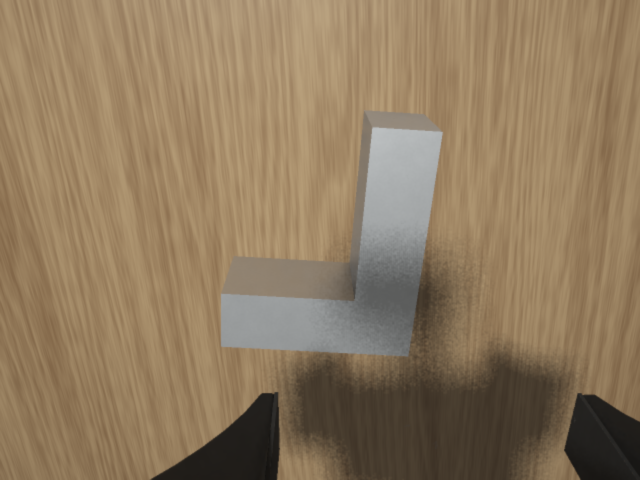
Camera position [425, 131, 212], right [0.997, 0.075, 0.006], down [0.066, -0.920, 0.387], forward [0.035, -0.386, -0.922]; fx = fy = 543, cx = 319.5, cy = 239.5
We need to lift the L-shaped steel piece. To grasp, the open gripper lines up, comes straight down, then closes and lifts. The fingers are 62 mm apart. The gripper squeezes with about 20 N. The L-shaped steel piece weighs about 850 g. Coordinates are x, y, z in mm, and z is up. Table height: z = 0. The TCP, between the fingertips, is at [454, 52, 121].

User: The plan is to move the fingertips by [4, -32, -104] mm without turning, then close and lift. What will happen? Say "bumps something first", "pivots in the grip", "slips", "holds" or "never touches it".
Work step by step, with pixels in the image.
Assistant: Open fingertips: [302, 307] and [452, 308]
Their height above the table: 17 mm
Way in: a finger hits the L-shaped steel piece at [299, 344].
Answer: bumps something first

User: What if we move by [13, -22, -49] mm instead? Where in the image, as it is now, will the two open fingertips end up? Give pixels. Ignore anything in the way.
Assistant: [326, 369] and [524, 370]

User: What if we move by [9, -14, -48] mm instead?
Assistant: [316, 349] and [519, 350]

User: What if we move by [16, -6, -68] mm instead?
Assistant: [337, 294] and [523, 295]

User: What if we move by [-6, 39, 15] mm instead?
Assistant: [245, 289] and [635, 291]
